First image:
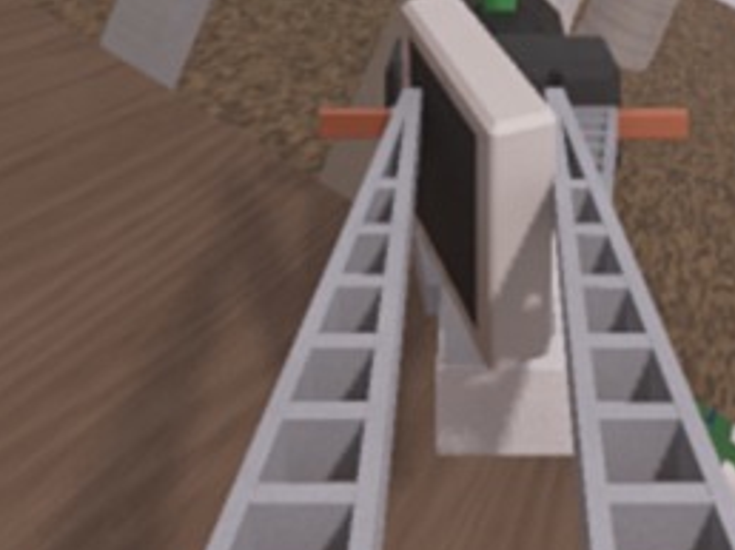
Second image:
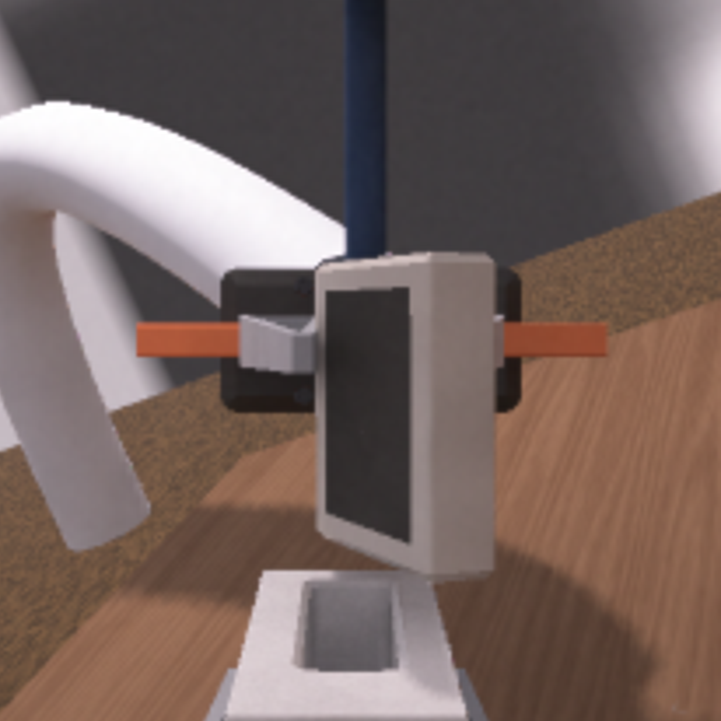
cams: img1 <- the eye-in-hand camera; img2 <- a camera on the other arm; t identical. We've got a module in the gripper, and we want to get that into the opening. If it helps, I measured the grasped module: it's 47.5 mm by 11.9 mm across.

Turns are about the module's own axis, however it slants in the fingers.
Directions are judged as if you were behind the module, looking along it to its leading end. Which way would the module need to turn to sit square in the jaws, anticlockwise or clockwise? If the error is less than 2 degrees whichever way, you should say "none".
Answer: clockwise

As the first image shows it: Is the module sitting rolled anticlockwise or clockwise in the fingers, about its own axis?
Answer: anticlockwise
